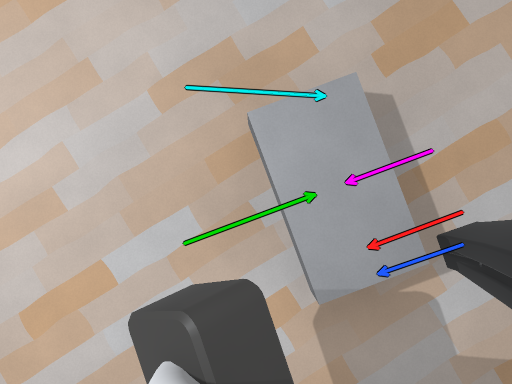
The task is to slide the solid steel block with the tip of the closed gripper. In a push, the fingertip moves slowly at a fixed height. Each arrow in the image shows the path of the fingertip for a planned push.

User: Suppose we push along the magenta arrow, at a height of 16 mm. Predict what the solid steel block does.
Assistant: It slides along with almost no turn.
